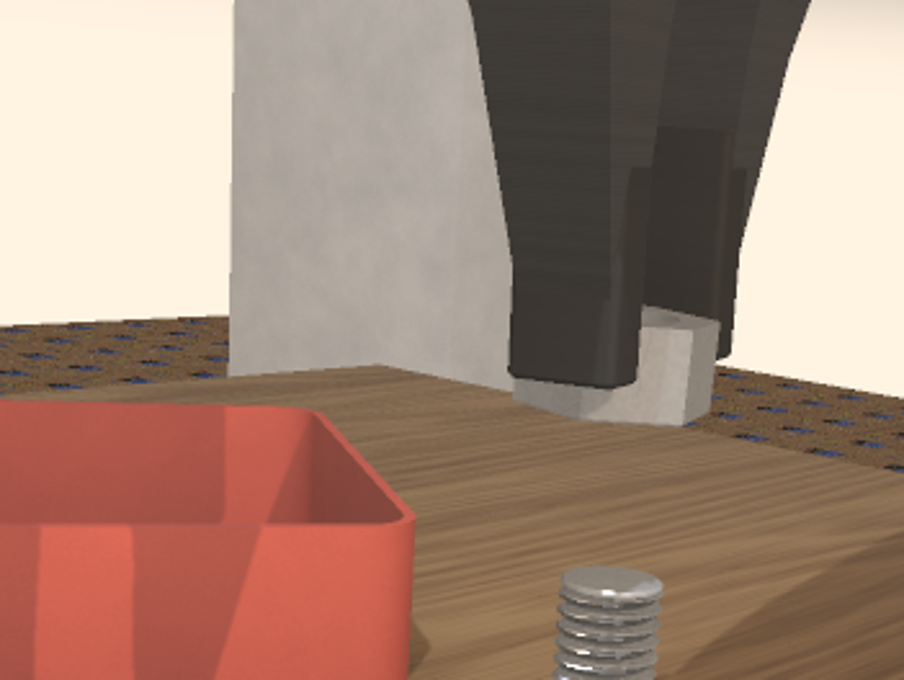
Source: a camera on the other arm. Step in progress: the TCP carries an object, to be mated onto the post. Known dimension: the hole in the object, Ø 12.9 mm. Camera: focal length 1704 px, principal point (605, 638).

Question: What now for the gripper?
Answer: Move the object 0.15 cm to the right and 0.27 cm toward the viewer. Then guide it straight on.
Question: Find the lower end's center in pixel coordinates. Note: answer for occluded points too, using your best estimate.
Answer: (612, 407)
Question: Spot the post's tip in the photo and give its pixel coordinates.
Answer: (612, 578)
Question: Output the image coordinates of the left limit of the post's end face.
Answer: (560, 574)
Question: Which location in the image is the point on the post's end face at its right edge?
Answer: (663, 582)
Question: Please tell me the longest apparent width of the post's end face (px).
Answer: 103 px
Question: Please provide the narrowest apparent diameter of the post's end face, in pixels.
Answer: 26 px
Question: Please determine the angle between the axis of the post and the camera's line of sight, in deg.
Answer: 75 deg
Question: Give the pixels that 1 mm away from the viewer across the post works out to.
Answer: 2.3
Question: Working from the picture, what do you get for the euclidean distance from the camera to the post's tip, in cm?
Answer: 19.0 cm
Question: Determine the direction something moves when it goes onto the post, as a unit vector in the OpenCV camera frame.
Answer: [-0.08, 0.95, 0.29]
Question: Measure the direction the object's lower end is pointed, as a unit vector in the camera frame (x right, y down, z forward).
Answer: [-0.10, 0.95, 0.30]
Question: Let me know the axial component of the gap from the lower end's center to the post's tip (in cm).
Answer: 1.86 cm
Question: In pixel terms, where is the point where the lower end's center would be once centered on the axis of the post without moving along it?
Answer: (625, 412)
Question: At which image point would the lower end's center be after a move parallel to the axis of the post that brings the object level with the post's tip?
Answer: (598, 571)
